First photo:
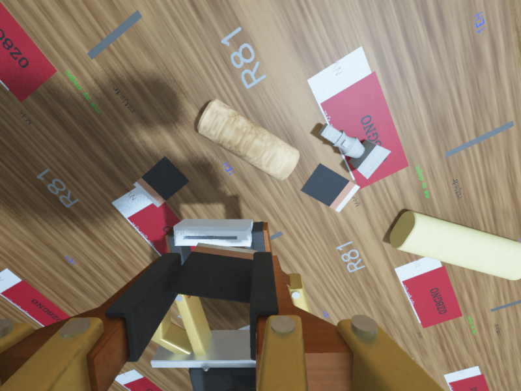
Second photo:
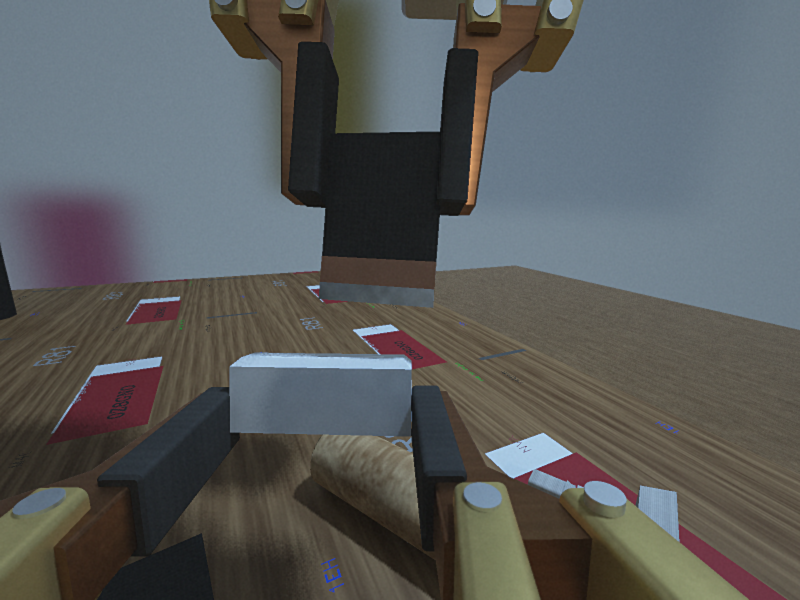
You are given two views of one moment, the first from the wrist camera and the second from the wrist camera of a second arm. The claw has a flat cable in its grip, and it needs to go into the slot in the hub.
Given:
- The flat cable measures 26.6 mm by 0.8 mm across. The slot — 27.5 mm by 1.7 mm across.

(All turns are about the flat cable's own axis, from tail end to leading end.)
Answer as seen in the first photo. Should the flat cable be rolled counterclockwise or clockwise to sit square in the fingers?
counterclockwise
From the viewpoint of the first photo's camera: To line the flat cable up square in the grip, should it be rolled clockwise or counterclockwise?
counterclockwise
